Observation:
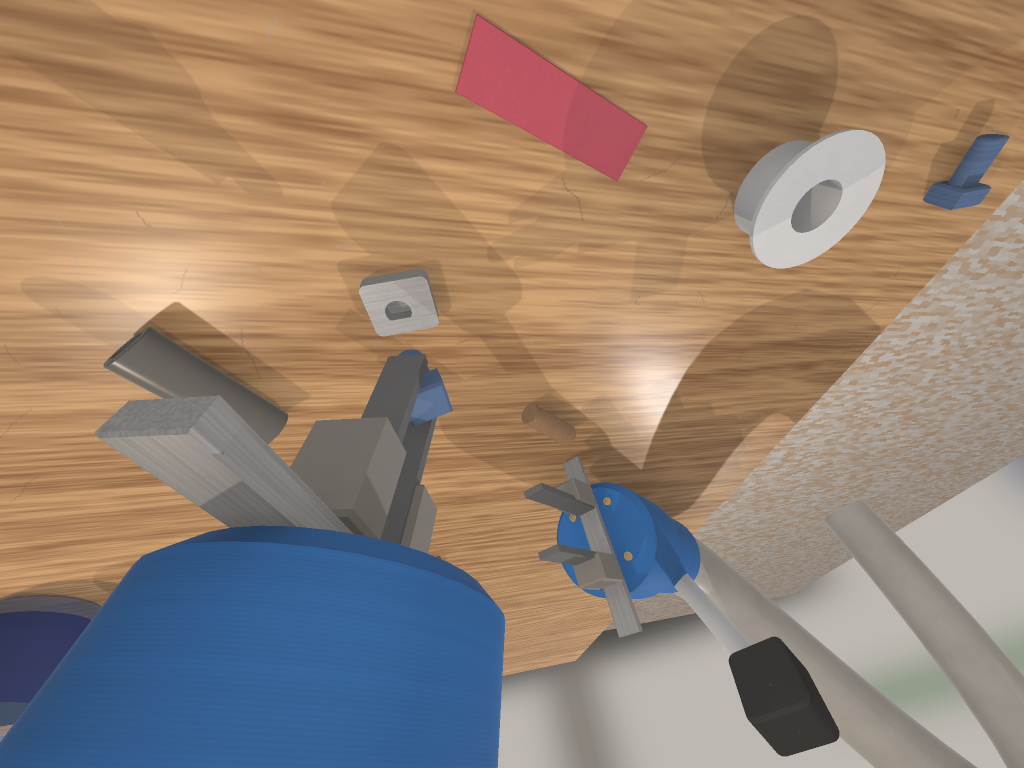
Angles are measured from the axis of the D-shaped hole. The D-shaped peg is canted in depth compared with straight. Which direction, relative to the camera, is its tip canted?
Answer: Away from the camera

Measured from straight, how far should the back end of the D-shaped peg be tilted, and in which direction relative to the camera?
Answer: 5°, away from the camera

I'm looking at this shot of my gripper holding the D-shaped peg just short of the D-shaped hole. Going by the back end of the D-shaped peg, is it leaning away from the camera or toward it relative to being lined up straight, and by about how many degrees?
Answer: Toward the camera, 5°

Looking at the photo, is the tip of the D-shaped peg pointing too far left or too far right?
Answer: It's pointing too far left.

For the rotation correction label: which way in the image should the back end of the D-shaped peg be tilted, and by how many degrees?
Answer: Left, 13°

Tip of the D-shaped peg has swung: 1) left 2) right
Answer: 1

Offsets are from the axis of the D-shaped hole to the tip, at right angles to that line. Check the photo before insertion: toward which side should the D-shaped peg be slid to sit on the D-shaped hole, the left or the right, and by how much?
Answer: The left, 5.3 mm
